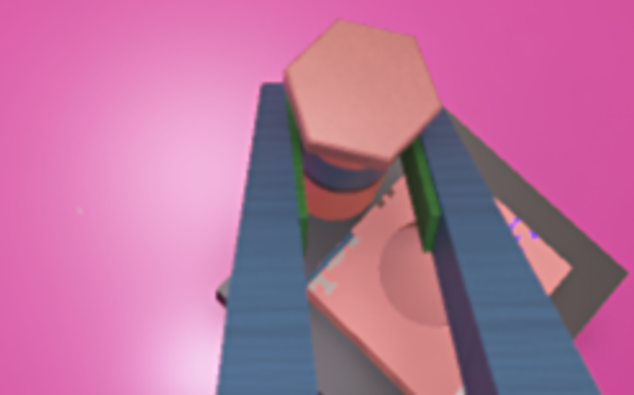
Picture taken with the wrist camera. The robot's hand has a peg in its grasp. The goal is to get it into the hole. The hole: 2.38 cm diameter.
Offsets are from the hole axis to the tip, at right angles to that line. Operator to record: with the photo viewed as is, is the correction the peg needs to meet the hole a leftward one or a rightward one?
Rightward

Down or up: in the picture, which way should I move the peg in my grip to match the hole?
down

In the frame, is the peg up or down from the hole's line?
It's up from the line in the frame.

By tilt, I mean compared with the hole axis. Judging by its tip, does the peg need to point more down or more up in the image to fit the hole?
up

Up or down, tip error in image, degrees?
Down 6°
